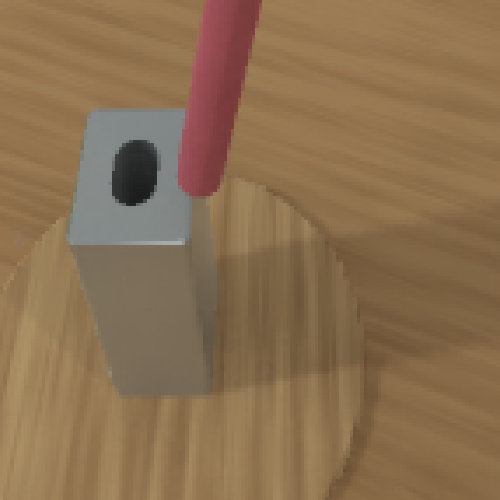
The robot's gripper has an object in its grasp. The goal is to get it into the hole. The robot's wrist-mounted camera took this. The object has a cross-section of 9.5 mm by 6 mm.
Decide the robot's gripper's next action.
Tilt the object's top 9° left, pivoting on its tip. Shift the object 8.8 mm left and 4.3 mm farther from the camera. Then guide it straight in.

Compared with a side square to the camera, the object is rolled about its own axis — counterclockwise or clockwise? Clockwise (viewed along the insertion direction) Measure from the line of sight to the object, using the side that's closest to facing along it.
counterclockwise
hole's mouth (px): (135, 171)
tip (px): (200, 165)
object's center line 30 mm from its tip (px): (225, 33)
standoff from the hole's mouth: 5.8 mm
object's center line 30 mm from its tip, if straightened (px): (185, 34)
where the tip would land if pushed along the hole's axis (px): (202, 186)
